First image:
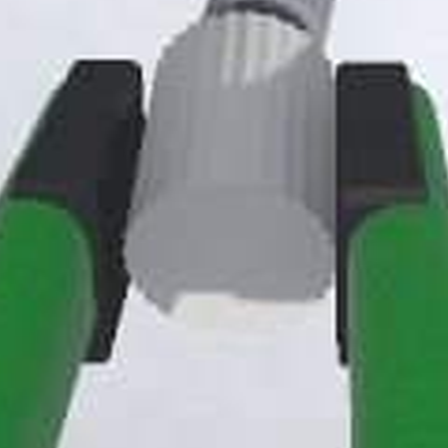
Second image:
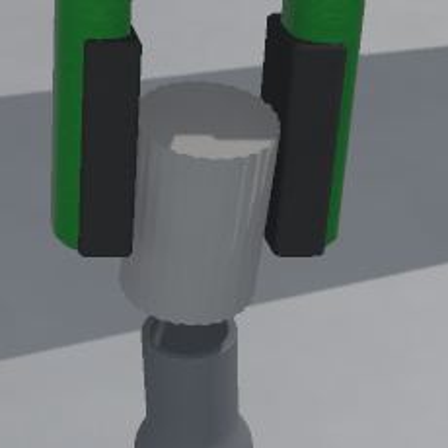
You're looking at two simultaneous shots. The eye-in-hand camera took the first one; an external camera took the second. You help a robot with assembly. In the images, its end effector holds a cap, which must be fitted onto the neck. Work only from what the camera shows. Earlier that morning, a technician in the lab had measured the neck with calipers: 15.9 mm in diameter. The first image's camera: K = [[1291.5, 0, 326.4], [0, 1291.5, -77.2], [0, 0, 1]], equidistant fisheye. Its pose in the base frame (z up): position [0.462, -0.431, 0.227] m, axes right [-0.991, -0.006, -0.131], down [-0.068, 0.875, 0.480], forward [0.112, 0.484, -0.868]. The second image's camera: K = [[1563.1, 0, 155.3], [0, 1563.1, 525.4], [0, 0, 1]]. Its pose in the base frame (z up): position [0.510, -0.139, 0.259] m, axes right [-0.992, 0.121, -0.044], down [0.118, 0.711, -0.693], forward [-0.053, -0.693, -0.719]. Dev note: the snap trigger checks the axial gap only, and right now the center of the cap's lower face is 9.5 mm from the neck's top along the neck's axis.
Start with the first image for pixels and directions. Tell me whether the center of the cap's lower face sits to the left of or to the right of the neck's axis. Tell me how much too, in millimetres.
0.1 mm left
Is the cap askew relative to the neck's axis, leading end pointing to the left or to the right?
left
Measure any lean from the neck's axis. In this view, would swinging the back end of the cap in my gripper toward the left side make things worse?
No
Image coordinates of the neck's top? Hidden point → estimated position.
(259, 42)
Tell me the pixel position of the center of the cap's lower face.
(245, 87)
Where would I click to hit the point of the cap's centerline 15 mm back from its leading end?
(238, 168)
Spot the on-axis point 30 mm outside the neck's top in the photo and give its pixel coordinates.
(211, 198)
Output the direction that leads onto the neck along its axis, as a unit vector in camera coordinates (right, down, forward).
[0.13, -0.48, 0.87]
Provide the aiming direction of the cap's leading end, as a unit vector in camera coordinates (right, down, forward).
[0.00, -0.49, 0.87]
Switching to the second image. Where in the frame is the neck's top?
(189, 329)
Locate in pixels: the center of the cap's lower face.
(187, 283)
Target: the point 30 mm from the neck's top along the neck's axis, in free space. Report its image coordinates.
(183, 173)
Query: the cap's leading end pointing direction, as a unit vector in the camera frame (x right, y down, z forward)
[-0.09, 0.70, 0.71]
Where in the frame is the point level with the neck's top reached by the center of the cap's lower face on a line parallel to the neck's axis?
(188, 330)
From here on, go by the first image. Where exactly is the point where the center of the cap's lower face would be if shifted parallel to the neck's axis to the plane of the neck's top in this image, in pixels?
(259, 43)
